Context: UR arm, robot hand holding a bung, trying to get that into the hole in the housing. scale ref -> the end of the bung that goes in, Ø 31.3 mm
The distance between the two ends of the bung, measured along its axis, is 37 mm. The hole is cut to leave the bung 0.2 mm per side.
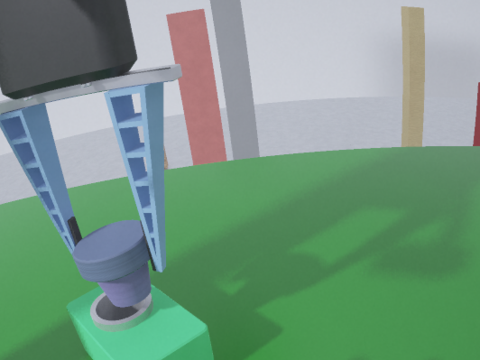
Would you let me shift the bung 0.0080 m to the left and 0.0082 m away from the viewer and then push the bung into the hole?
Not yet. Tilt the bung's rear end 4° to the right and 3° toward the viewer, pivoting on its bottom. Then make that move, and slide it straight in.
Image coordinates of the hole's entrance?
x=120, y=303
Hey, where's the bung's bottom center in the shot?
x=131, y=293
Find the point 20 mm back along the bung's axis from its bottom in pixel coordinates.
x=119, y=265
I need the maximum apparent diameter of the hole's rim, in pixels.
52
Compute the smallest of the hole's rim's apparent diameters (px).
30
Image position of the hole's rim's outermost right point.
x=144, y=295
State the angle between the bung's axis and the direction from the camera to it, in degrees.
59
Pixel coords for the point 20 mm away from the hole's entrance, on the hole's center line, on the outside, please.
x=111, y=276
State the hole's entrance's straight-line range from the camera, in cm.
26.3 cm
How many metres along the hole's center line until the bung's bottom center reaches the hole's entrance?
0.0097 m
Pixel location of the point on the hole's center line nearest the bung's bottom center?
x=116, y=290
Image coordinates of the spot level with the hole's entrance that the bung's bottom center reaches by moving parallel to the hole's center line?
x=135, y=306
